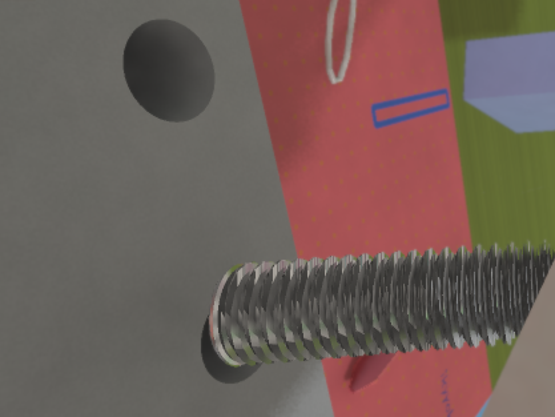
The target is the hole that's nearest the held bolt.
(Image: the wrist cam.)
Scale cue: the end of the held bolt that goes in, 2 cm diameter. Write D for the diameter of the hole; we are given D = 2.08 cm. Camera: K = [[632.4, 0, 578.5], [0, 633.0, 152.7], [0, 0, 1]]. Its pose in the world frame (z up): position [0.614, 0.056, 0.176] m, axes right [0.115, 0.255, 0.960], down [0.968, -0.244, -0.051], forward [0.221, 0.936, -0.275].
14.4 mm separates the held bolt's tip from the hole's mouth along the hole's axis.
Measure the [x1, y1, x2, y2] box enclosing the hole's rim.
[200, 286, 274, 383]
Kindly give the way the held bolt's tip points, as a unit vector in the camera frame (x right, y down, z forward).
[-1.00, 0.08, 0.00]
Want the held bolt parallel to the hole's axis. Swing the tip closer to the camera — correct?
No
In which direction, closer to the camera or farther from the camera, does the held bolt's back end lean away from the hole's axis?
Farther
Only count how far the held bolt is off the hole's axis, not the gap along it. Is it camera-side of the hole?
Yes.
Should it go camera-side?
No.
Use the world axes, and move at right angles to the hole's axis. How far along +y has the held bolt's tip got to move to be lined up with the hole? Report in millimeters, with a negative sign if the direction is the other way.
+13
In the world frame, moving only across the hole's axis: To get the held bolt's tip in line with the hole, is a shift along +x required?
Yes
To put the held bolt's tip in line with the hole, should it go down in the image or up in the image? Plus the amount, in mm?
4 mm down
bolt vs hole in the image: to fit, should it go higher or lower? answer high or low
low
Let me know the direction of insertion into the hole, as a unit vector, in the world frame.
[0.00, 0.00, -1.00]
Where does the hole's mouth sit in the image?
[240, 334]
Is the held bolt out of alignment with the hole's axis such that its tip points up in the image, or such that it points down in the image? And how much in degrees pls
6° down
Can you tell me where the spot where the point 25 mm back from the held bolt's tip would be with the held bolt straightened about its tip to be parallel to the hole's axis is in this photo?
[346, 316]
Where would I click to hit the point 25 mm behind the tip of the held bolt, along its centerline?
[364, 303]
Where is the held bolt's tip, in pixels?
[235, 313]
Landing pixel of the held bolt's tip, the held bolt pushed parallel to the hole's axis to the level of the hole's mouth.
[177, 312]
